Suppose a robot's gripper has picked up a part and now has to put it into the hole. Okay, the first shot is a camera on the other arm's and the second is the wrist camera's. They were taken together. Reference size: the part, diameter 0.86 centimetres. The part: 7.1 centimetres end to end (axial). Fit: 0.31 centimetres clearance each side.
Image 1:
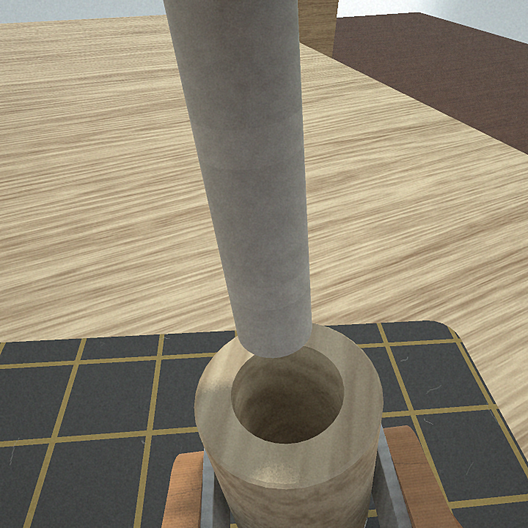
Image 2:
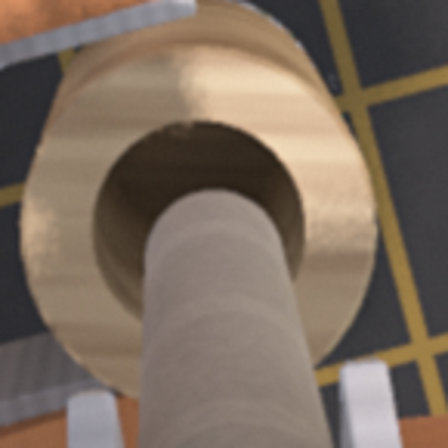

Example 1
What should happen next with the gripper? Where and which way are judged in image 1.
It's lined up and straight, so slide it straight in.

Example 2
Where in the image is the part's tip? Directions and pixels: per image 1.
[274, 327]

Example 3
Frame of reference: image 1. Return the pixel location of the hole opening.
[287, 389]

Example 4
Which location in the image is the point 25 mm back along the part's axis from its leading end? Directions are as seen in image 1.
[245, 109]

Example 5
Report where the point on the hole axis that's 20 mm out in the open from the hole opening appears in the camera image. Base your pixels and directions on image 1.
[272, 274]

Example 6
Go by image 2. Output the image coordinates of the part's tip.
[214, 261]

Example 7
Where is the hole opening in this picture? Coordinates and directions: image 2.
[198, 229]

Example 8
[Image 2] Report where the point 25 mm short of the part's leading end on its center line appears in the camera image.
[229, 401]

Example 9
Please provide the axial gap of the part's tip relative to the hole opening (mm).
11.2 mm

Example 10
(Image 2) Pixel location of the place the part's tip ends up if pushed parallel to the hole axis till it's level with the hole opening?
[209, 217]

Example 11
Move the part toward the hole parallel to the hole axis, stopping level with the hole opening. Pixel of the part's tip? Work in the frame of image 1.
[282, 383]

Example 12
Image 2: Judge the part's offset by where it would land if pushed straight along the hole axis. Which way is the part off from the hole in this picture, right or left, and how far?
Right, 0.7 mm

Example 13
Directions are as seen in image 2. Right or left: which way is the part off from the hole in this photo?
It's off to the right.
